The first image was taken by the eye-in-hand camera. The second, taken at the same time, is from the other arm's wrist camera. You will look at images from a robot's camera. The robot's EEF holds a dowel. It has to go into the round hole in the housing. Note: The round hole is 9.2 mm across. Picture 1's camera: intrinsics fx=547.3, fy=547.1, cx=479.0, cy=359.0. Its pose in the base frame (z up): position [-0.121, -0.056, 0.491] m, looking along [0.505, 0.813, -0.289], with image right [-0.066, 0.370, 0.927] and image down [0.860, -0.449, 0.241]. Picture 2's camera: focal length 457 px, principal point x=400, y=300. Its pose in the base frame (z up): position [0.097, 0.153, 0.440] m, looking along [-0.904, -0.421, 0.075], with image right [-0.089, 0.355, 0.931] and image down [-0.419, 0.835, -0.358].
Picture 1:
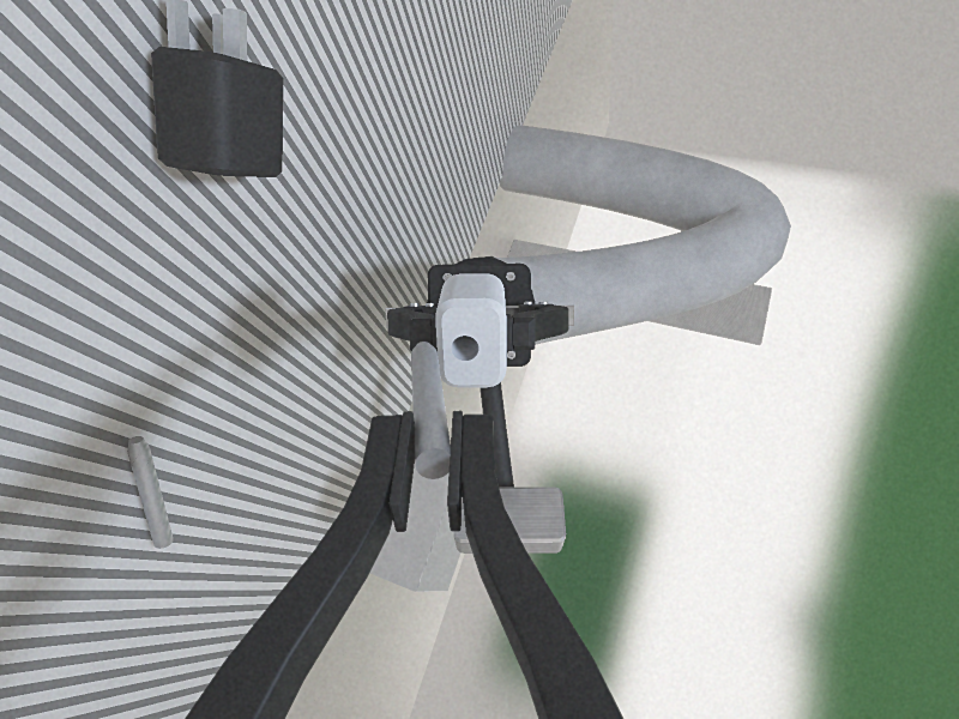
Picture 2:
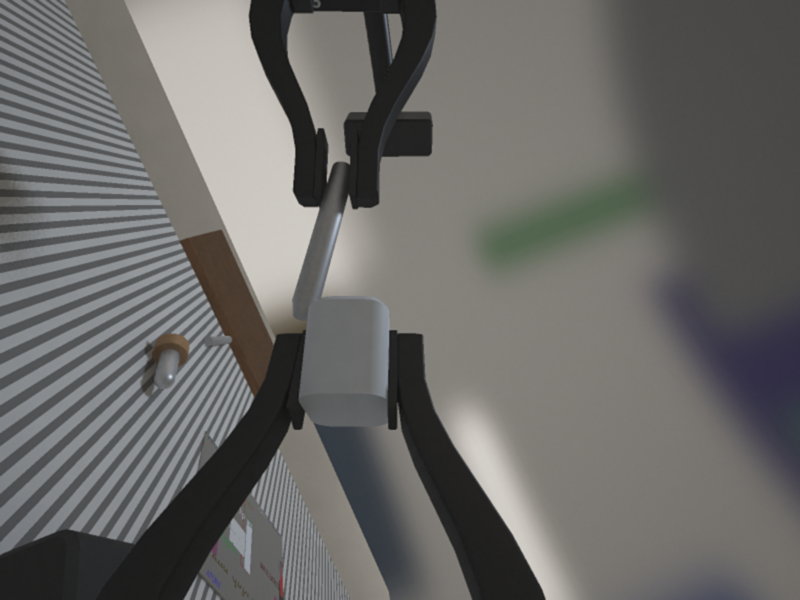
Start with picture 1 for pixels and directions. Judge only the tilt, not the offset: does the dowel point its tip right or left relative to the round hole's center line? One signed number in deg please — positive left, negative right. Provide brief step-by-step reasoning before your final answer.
Tip at x=423, y=349
50 mm back along its center line: x=431, y=432
If it were straight, that would be at x=401, y=432
The difference has a component of 29.2 px right
At about 4.02 px/mm, that's 29.2 / 4.02 = 7.3 mm
Its rear end leans asin(7.3 / 50) = 8° that way, so its tip points left
So: 8

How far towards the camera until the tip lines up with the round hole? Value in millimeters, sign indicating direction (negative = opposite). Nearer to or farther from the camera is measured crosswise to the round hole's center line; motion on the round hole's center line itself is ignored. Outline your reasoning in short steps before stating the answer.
Picture 1: tip at x=423, y=349, round hole at x=465, y=348
Picture 2: tip at x=301, y=317, round hole at x=345, y=318
Let g be the gap along the axis, d the offset away from picture 1's camera, and s the offset to the right in picture 1
s ≈ -13.5 mm
In picture 1 it looks 1.6 mm out along the axis: 0.42 g + 0.91 d + 0.08 s = 1.6
In picture 2 it looks -0.4 mm out along the axis: 0.89 g + 0.43 d + 0.15 s = -0.4
Solving: g = 0.5 mm, d = 2.7 mm
So: 2.7

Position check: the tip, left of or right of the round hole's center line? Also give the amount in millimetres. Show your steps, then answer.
Tip at x=423, y=349, round hole at x=465, y=348
Gap along the axis ≈ 0.6 mm
Pushed straight in, it lands at x=423, y=348
Its miss has a component of 40.6 px left
Scale that way ≈ 3.02 px/mm
Offset = 40.6 / 3.02 = 13.4 mm
So: Left, 13.4 mm
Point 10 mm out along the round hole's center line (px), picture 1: x=463, y=361
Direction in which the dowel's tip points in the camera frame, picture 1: [-0.13, -0.44, 0.89]
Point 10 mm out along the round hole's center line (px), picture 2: x=347, y=290
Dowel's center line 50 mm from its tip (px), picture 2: x=335, y=195
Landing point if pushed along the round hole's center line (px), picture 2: x=301, y=318
